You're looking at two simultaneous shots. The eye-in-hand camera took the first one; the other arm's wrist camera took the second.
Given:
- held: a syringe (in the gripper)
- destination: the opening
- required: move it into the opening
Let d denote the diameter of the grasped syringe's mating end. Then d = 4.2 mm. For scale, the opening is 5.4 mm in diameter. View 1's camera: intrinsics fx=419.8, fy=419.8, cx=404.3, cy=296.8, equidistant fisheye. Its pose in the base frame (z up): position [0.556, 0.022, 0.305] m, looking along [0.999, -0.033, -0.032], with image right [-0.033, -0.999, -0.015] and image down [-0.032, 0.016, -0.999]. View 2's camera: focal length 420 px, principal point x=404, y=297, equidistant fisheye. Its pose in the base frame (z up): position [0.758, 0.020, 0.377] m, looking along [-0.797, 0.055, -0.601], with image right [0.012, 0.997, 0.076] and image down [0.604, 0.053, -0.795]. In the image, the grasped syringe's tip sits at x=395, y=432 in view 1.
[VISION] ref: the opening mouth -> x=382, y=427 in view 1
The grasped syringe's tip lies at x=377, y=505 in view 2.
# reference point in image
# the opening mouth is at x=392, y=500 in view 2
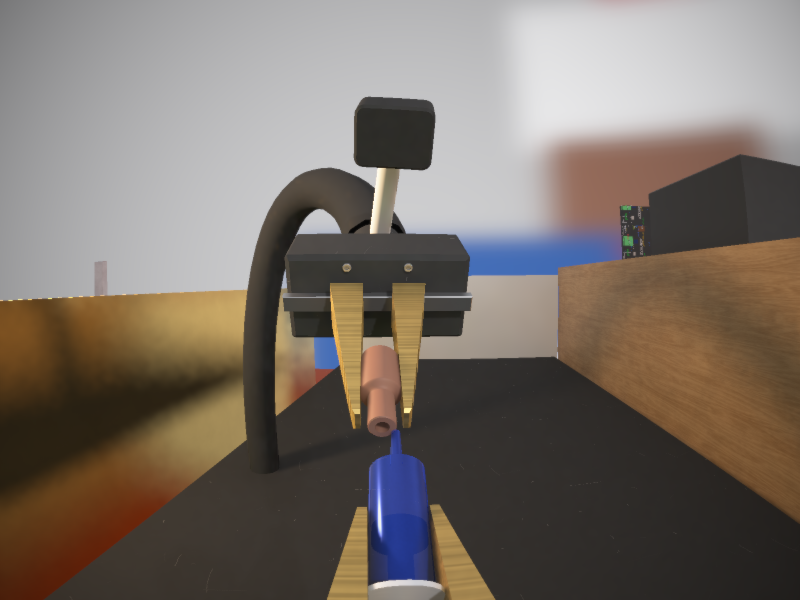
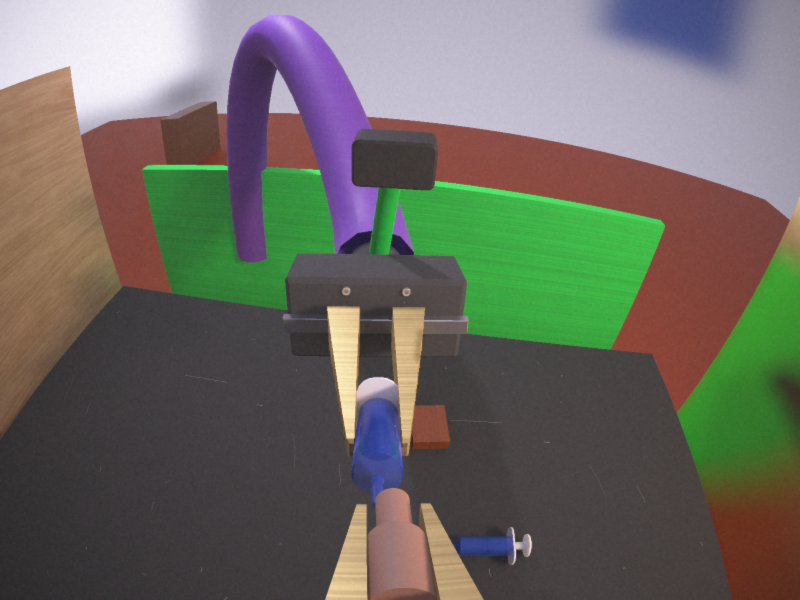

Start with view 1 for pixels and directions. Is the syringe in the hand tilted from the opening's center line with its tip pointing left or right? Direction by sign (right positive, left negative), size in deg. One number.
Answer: 2
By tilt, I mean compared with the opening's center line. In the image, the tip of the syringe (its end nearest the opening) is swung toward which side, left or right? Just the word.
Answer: right
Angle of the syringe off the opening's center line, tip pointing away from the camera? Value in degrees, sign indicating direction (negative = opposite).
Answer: -3
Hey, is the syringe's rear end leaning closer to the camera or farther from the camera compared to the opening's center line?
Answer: farther
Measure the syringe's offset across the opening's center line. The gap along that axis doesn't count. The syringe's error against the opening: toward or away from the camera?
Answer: Away
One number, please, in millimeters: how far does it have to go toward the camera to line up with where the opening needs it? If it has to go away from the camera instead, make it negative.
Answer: +2.9 mm
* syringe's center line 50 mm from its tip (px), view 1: x=400, y=556
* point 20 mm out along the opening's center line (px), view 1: x=384, y=469
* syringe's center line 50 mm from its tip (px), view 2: x=378, y=432
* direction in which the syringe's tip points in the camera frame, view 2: [0.05, 0.18, -0.98]
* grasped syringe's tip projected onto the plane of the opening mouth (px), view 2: x=377, y=506
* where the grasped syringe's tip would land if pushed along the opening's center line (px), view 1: x=395, y=432
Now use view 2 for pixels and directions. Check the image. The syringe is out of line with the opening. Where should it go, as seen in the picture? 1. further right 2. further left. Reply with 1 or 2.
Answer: 1
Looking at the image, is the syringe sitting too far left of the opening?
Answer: Yes
